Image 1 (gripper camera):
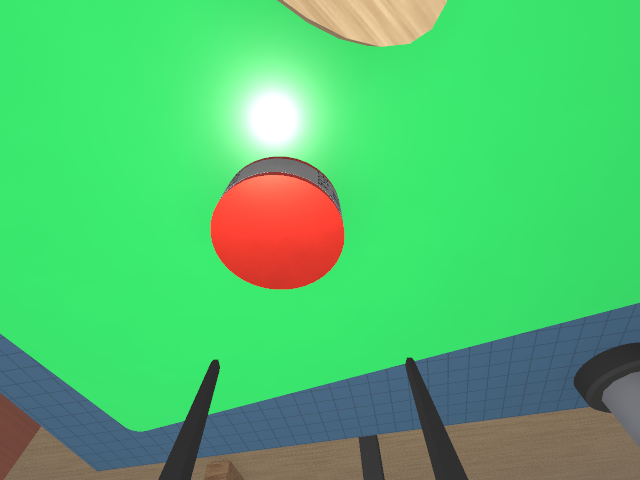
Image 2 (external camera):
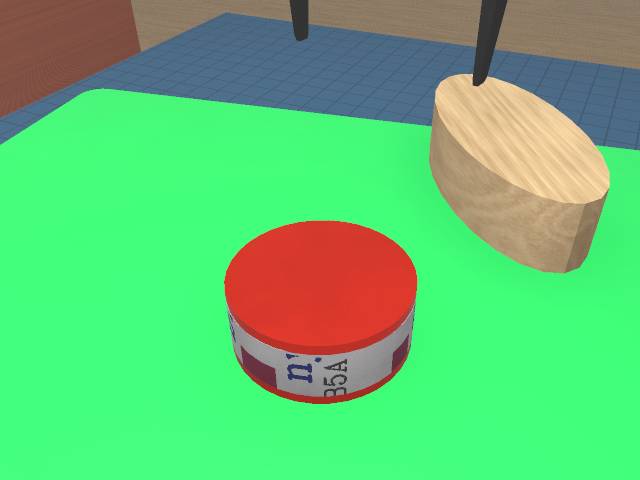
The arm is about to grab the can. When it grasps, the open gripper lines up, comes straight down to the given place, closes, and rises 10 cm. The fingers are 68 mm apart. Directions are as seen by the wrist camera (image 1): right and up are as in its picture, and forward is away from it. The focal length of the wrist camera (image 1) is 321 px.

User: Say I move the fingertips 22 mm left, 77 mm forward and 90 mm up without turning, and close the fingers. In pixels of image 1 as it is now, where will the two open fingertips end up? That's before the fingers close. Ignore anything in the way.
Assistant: (223, 164) and (335, 164)

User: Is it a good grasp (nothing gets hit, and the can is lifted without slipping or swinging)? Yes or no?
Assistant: No

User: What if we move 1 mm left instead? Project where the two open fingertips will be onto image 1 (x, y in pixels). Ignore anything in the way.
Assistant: (215, 363) and (402, 361)

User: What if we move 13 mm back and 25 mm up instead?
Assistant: (206, 302) and (416, 300)

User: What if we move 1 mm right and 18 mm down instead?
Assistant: (220, 413) and (407, 410)

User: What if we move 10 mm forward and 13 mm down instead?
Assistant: (225, 387) and (398, 385)

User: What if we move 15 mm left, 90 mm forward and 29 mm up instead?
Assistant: (240, 263) and (346, 263)

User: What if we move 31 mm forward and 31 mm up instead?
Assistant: (240, 269) and (388, 268)

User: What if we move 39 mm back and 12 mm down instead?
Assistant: (167, 477) and (449, 471)

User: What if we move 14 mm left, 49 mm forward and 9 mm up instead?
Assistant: (222, 308) and (354, 307)
